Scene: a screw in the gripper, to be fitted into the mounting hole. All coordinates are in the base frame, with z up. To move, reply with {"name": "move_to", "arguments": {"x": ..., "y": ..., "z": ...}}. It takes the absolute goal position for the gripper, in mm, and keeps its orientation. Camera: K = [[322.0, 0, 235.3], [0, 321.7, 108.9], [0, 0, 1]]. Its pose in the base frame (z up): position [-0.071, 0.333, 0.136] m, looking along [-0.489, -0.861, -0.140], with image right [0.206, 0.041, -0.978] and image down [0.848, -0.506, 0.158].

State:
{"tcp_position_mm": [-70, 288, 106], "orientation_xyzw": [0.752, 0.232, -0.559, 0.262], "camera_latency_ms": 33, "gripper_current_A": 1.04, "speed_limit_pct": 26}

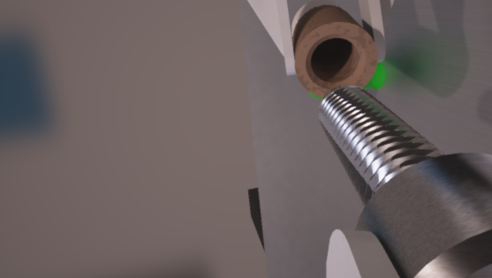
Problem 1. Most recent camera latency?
33 ms

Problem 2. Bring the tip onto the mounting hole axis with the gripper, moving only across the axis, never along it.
{"name": "move_to", "arguments": {"x": -72, "y": 292, "z": 105}}

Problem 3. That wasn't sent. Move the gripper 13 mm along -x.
{"name": "move_to", "arguments": {"x": -83, "y": 288, "z": 106}}
